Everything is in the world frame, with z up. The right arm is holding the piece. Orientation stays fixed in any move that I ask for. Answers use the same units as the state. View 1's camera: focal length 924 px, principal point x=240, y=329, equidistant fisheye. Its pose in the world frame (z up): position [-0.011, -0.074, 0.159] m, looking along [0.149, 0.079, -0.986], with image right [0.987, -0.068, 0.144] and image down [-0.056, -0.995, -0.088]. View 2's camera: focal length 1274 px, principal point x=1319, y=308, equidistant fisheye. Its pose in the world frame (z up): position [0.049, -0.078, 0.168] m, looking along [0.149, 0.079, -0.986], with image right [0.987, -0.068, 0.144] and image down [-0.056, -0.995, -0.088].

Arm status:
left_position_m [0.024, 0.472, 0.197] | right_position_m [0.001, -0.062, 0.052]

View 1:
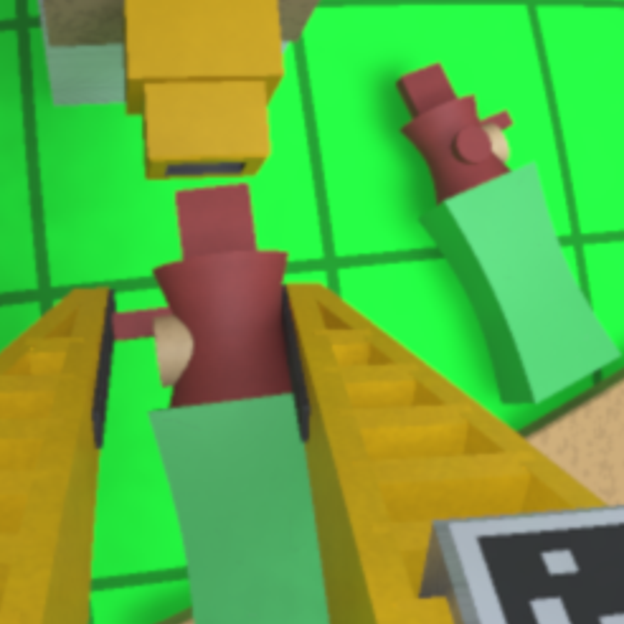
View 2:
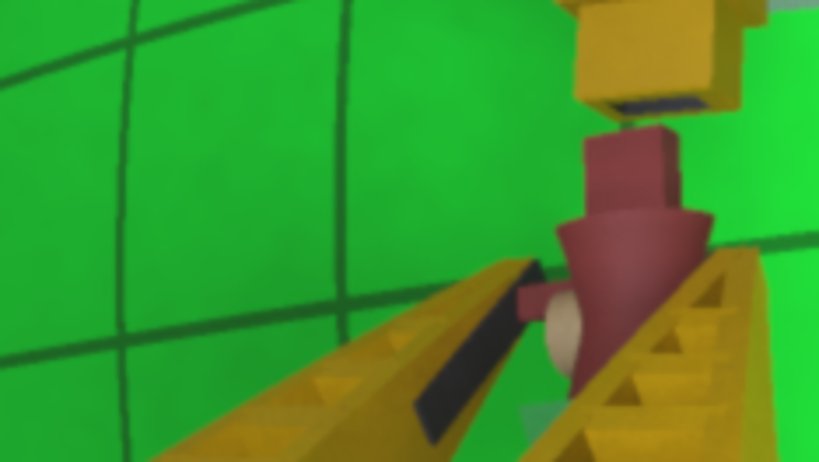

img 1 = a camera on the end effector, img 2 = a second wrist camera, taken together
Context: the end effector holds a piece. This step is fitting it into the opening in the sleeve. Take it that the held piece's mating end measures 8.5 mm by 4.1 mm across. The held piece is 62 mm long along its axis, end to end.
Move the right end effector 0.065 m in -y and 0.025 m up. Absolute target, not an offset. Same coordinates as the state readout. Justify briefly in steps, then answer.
Now at [0.001, -0.062, 0.052]
Move by [0.000, -0.065, 0.025]
x: 0.001 + 0.000 = 0.001
y: -0.062 - 0.065 = -0.127
z: 0.052 + 0.025 = 0.077
Final answer: [0.001, -0.127, 0.077]
